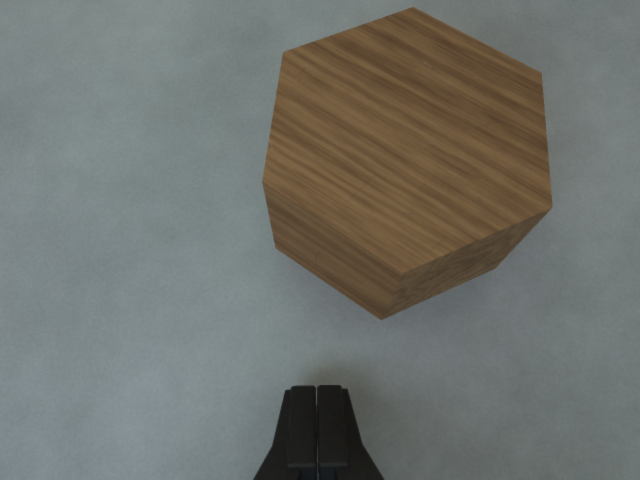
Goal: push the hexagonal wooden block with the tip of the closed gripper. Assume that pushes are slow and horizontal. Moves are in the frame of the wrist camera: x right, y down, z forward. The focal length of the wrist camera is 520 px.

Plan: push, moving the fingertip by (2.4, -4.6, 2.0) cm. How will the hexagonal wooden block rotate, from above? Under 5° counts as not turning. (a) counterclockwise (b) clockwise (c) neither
a
